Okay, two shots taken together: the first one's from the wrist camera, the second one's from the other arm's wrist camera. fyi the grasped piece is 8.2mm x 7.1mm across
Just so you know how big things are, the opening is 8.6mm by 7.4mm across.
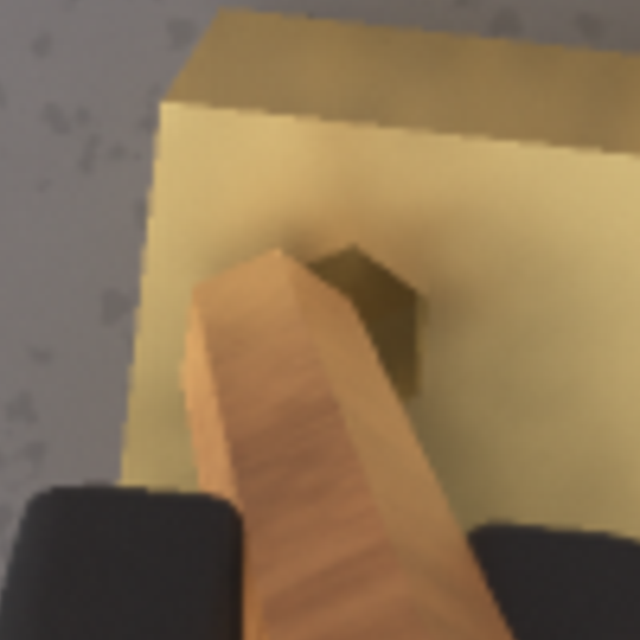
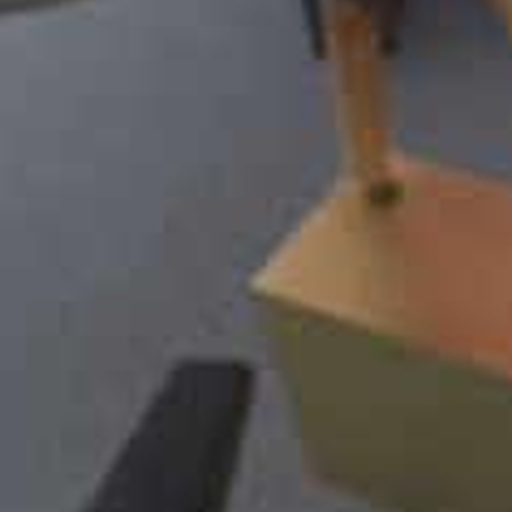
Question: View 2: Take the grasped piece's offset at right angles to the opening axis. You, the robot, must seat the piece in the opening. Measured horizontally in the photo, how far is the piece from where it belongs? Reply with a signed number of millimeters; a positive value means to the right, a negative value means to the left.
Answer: -2.4 mm
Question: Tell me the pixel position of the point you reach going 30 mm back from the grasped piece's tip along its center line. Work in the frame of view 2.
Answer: (351, 37)
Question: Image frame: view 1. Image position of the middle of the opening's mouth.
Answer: (343, 338)
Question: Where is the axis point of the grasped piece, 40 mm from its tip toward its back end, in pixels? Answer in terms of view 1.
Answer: (343, 585)
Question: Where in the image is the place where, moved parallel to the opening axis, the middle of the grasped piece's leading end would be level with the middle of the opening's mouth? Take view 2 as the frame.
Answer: (369, 187)
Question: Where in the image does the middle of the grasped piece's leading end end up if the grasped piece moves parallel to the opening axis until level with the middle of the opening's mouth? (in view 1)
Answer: (270, 325)
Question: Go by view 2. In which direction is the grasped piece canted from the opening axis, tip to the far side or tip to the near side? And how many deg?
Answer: far side, 4°
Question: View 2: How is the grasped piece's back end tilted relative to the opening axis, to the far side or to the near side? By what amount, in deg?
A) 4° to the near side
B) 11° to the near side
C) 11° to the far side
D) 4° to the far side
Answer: A
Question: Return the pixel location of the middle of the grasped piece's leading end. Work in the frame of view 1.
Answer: (266, 340)
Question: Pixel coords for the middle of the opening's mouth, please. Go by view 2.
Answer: (384, 193)
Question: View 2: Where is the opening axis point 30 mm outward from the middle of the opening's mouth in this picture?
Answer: (356, 57)
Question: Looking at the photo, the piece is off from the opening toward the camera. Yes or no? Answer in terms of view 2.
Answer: No
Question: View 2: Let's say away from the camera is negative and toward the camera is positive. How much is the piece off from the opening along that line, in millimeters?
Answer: -2.4 mm
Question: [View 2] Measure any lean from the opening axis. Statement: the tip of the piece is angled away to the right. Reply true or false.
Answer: false
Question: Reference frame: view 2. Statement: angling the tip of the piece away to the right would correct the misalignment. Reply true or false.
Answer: true
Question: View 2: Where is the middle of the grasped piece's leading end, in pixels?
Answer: (365, 171)
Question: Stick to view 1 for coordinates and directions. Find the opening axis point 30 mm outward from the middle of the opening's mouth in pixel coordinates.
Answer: (333, 490)
